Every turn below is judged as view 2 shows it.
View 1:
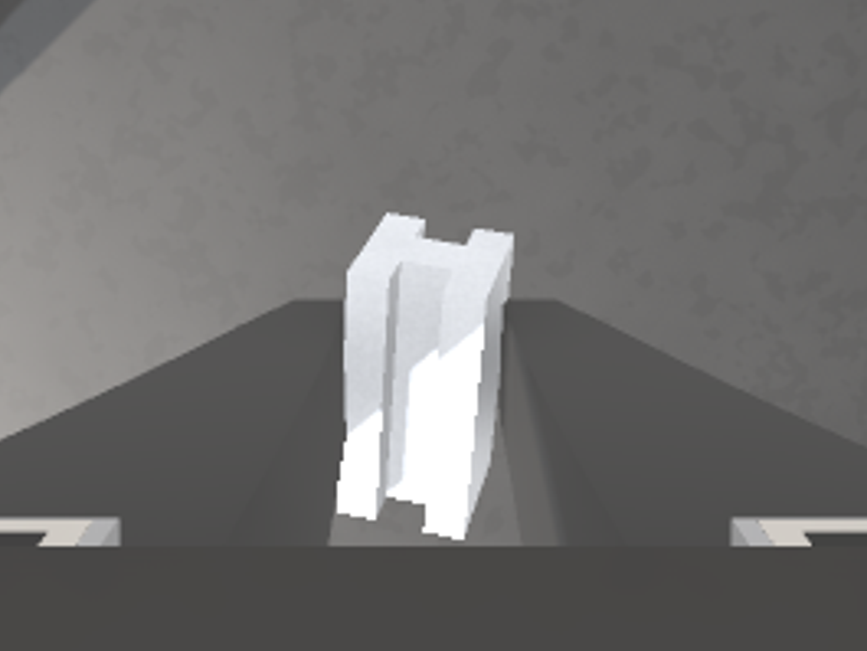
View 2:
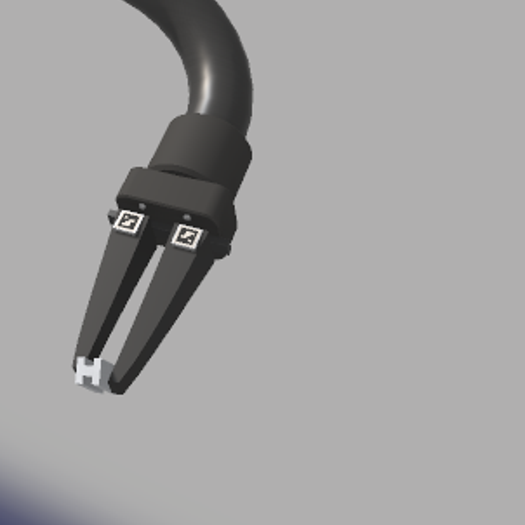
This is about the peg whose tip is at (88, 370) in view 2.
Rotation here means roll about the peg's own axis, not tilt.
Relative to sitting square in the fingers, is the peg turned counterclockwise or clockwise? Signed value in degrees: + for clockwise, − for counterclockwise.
-15
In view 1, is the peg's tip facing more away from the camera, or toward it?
away
